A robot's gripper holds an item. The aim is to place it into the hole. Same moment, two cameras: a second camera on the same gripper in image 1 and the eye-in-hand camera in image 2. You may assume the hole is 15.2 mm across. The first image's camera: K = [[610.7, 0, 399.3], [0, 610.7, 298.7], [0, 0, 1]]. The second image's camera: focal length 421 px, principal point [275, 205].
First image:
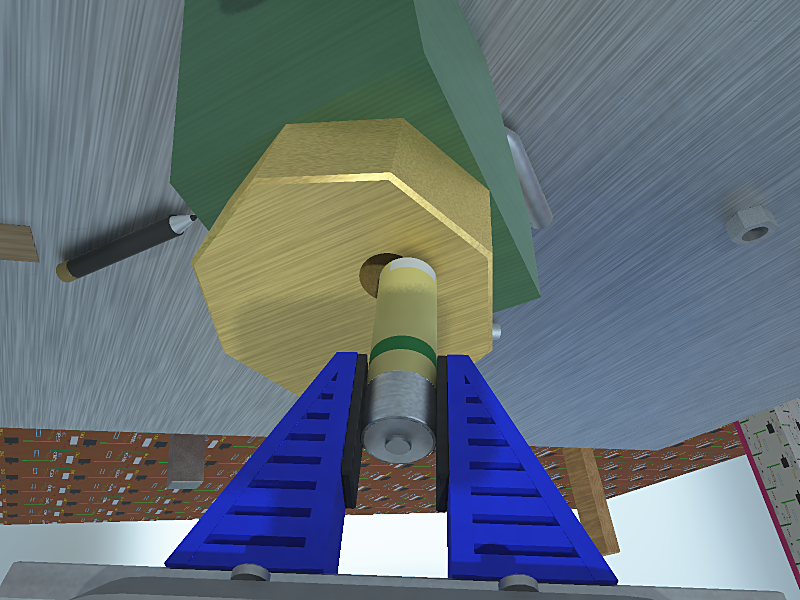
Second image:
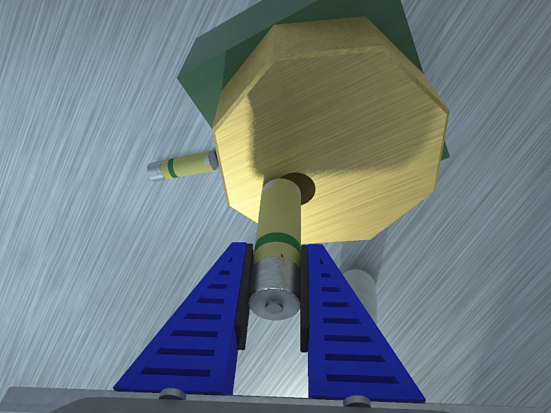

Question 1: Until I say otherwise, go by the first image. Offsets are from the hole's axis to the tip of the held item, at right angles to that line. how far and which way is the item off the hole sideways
4.8 mm right
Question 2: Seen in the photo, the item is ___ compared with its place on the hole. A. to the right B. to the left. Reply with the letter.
A
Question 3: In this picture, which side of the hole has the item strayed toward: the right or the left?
It has strayed toward the right.
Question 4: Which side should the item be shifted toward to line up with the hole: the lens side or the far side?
the far side
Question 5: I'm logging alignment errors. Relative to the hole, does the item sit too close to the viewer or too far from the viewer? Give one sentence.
It sits too close to the viewer.
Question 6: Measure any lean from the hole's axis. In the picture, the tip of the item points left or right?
left
